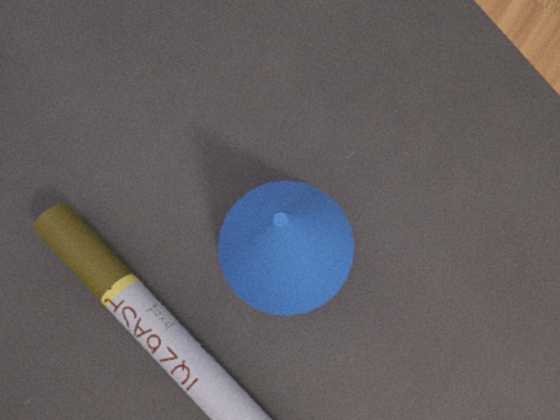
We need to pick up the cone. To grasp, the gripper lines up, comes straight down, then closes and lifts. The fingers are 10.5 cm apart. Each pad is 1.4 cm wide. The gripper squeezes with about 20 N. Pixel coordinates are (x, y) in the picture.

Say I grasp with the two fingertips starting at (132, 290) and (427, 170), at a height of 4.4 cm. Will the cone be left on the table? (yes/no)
no
